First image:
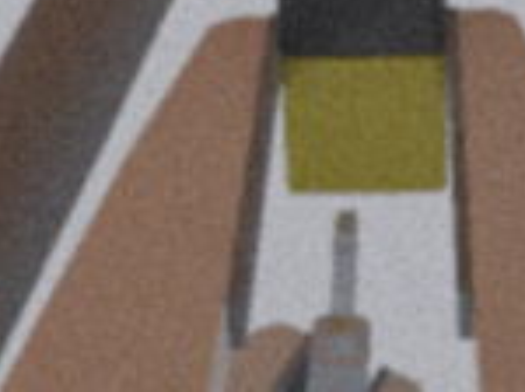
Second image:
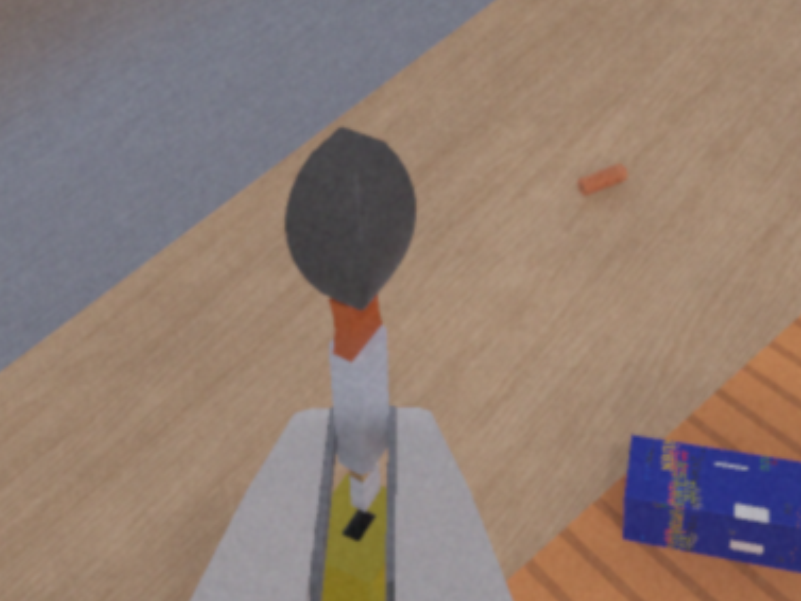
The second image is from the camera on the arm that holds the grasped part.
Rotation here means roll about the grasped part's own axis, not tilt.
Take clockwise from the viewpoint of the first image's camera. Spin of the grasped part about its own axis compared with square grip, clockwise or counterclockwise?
Counterclockwise
